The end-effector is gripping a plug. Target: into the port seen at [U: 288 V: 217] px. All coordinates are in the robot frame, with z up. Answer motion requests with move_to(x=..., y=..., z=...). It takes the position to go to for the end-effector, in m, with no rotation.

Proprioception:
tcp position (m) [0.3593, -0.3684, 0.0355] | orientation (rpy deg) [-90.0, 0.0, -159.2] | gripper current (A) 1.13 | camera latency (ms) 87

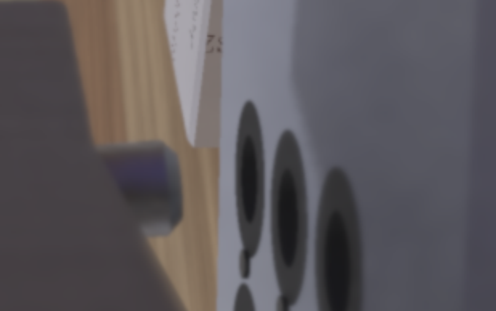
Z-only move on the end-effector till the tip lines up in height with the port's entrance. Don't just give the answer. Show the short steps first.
Now at [0.3593, -0.3684, 0.0355]
Move by [0.0000, 0.0000, -0.0071]
x: 0.3593 + 0.0000 = 0.3593
y: -0.3684 + 0.0000 = -0.3684
z: 0.0355 - 0.0071 = 0.0284
So: move_to(x=0.3593, y=-0.3684, z=0.0284)

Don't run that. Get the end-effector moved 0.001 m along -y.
move_to(x=0.3593, y=-0.3694, z=0.0355)
